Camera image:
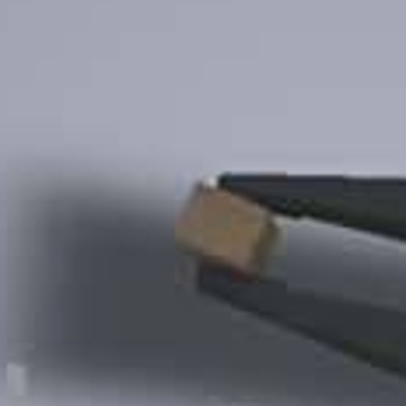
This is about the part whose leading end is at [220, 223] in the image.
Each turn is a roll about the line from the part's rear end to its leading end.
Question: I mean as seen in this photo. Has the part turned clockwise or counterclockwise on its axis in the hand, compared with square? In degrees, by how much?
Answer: Clockwise, 13.6 deg
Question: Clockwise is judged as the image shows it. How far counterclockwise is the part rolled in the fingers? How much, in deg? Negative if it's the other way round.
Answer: -13.6
